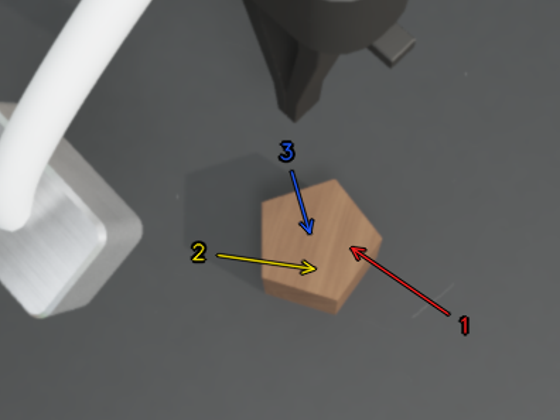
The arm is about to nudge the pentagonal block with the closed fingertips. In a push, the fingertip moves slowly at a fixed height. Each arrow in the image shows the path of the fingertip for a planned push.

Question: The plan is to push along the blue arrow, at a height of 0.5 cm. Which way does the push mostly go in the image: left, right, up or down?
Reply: down

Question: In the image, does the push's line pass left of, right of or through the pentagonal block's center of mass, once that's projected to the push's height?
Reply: Through it

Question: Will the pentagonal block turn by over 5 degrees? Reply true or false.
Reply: false
